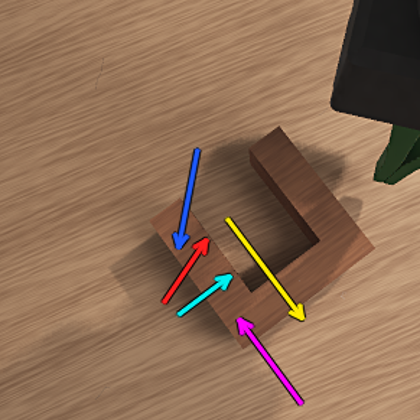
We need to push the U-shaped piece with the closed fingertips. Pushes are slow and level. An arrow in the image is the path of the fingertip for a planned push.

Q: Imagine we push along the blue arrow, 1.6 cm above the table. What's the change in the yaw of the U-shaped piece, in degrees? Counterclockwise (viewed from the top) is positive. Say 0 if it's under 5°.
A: 21
